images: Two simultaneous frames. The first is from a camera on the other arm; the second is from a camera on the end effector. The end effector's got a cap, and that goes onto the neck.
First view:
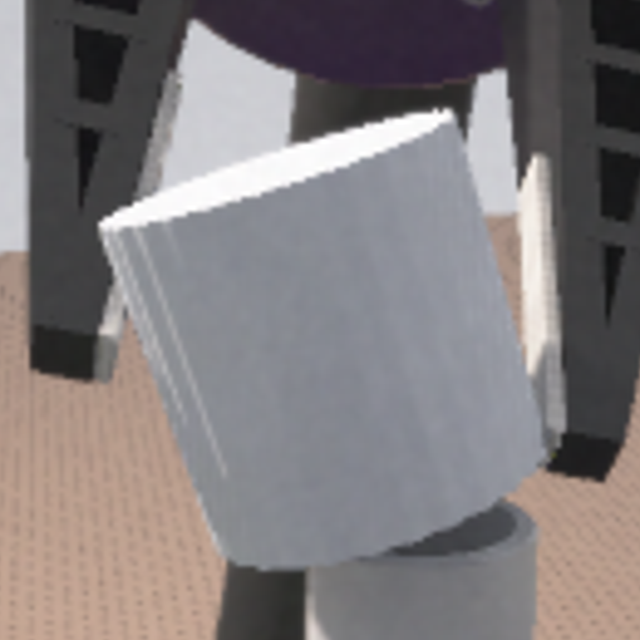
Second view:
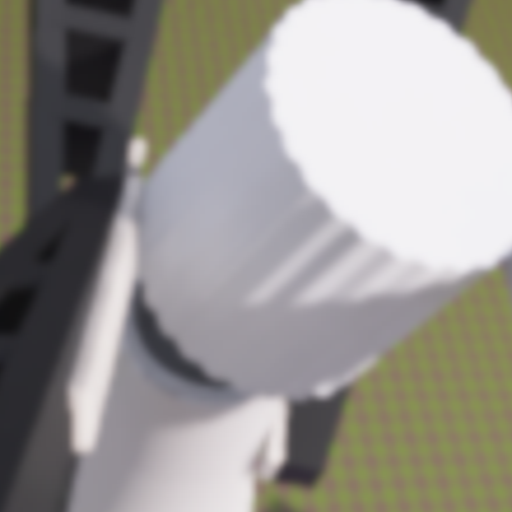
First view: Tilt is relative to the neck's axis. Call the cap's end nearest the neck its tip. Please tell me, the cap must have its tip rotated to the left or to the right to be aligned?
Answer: To the left.
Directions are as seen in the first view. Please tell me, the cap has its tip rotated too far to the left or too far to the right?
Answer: Too far to the right.
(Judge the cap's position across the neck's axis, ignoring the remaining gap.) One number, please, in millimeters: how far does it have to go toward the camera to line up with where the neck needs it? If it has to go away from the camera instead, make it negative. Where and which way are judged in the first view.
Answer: -3 mm
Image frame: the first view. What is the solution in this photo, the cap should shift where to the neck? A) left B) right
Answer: B
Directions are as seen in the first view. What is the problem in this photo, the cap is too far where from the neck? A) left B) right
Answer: A
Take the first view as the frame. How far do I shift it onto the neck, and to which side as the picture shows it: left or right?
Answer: 3 mm to the right
